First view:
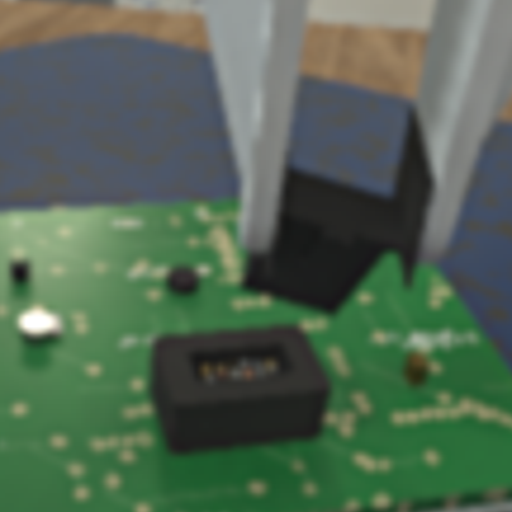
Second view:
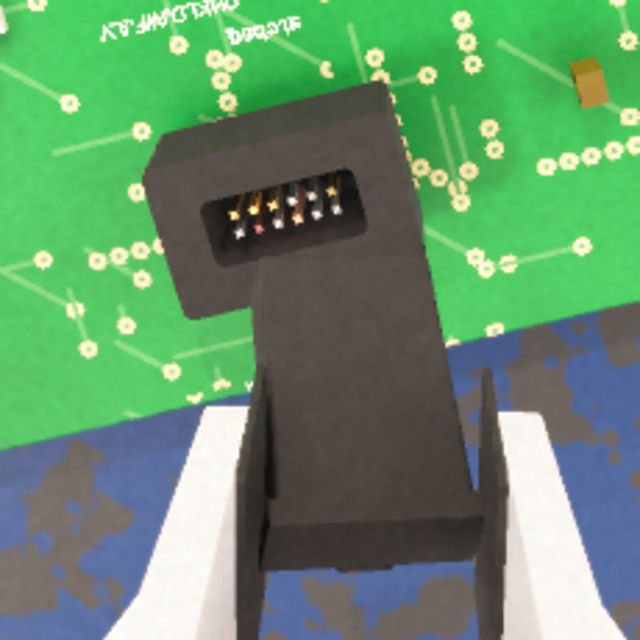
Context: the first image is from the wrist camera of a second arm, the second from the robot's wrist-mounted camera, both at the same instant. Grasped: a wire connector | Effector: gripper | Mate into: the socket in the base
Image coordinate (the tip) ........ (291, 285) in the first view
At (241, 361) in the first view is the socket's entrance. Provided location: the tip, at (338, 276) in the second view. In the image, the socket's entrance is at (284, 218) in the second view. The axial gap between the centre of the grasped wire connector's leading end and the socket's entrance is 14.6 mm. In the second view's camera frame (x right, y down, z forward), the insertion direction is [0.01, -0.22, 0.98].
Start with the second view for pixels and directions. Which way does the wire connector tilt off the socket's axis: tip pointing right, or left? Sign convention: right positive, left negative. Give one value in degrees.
-11

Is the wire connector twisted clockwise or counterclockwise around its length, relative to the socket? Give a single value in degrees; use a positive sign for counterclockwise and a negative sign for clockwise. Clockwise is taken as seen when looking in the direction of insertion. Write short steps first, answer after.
Across its tip, its midline runs from (253, 277) to (422, 276)
Matched to the socket, that would run from (256, 297) to (421, 256)
So it's rolled about 22° clockwise
So: -22

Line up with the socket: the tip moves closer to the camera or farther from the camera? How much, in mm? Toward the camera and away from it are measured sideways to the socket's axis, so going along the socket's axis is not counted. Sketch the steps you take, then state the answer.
The second view: tip at (338, 276), socket at (284, 218)
The first view: tip at (291, 285), socket at (241, 361)
Let g be the gap along the axis, d the offset away from the second view's camera, and s the offset to the right in the second view
s ≈ 5.6 mm
In the second view it looks 4.1 mm out along the axis: 0.39 g + 0.92 d - 0.05 s = 4.1
In the first view it looks 12.2 mm out along the axis: 0.78 g - 0.63 d - 0.01 s = 12.2
Solving: g = 14.6 mm, d = -1.4 mm
So: farther, 1.4 mm

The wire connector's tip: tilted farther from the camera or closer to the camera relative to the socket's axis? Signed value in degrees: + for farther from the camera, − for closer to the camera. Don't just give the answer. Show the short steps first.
If it were straight, the wire connector would be seen about 25° from end-on
It's seen about 54° from end-on
Its back end leans 54 - 25 = 29° farther from the camera, so its tip points closer to the camera
So: -29

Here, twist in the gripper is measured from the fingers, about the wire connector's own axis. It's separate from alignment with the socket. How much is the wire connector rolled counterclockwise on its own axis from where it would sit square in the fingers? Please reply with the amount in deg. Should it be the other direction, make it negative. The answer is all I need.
-9

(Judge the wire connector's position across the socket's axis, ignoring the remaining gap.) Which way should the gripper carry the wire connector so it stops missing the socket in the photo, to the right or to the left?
It should carry it to the left.

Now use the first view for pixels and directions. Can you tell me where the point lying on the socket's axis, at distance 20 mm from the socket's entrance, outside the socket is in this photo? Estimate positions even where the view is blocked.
(256, 254)

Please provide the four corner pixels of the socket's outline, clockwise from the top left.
(186, 351), (282, 342), (296, 371), (197, 381)

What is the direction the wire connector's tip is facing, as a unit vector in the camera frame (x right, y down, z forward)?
[-0.21, 0.36, 0.91]

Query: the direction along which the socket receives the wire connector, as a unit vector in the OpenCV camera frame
[-0.09, 0.78, 0.62]

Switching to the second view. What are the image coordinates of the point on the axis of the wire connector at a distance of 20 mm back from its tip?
(368, 492)

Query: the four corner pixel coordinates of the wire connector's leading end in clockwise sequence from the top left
(257, 254), (428, 253), (415, 298), (249, 300)

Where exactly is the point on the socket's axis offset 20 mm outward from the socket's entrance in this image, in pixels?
(267, 313)

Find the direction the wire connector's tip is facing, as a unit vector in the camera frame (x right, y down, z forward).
[-0.12, -0.66, 0.74]

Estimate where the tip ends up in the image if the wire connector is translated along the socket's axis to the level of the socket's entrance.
(343, 211)

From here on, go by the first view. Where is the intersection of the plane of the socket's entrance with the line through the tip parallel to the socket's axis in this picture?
(278, 361)
